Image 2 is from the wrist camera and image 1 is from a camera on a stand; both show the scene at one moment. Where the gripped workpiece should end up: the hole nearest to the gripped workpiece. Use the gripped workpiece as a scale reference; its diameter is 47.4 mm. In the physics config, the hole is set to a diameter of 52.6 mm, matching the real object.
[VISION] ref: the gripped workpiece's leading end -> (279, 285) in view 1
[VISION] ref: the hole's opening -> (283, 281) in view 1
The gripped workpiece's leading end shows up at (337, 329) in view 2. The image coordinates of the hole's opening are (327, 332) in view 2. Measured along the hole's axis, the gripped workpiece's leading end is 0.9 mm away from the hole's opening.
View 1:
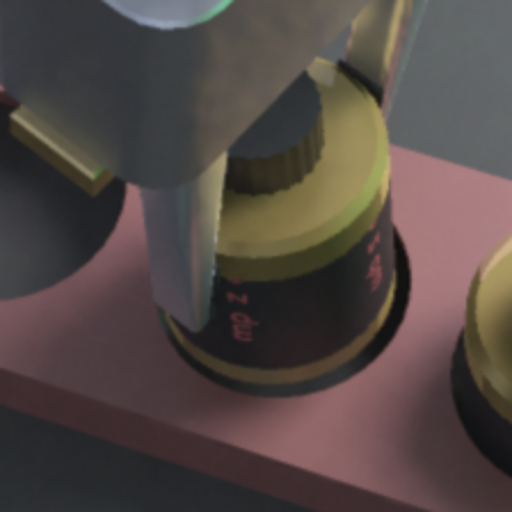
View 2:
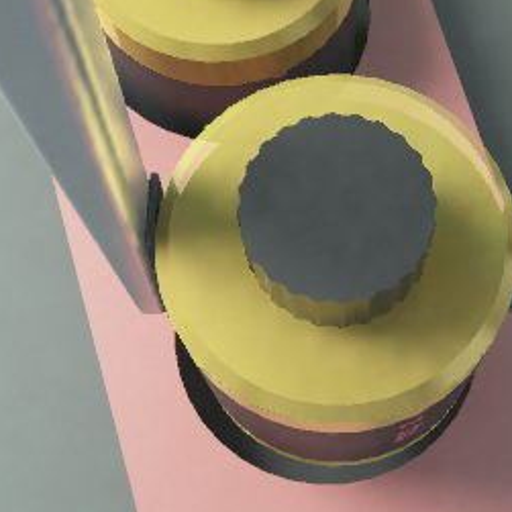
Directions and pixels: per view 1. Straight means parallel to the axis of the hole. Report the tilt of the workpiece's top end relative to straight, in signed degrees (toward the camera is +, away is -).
-2°
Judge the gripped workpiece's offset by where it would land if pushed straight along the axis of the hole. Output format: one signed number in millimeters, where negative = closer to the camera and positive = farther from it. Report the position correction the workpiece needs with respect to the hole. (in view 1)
1
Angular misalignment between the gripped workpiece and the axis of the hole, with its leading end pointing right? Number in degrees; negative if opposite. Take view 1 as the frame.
0
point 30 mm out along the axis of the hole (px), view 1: (275, 204)
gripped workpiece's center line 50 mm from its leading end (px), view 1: (261, 145)
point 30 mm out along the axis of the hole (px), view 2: (329, 279)
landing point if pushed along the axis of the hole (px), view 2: (337, 330)
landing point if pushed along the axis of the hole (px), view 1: (279, 287)
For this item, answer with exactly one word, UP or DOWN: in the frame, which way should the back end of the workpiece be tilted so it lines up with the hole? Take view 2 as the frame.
UP
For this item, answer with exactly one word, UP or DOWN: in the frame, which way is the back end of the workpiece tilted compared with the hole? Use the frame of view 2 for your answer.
DOWN
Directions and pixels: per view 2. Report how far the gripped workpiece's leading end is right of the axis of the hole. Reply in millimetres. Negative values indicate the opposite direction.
2
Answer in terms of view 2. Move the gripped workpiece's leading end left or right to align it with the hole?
left
